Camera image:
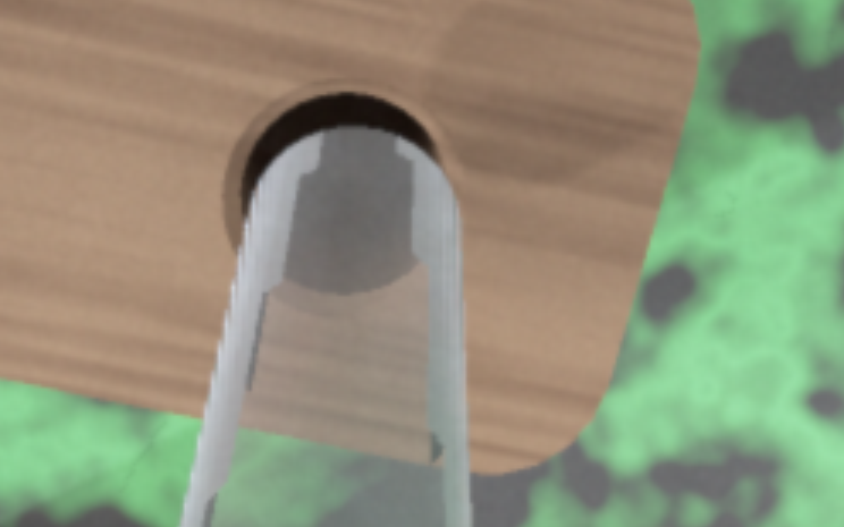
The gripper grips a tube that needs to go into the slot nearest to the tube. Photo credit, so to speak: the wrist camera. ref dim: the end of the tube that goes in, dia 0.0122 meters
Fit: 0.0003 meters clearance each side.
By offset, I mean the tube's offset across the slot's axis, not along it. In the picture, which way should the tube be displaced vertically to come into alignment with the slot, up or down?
Down

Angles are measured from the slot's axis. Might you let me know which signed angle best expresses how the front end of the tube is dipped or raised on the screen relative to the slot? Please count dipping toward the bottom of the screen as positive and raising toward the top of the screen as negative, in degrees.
-3°

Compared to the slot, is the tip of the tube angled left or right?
Right.

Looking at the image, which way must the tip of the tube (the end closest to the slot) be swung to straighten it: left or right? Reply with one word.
left
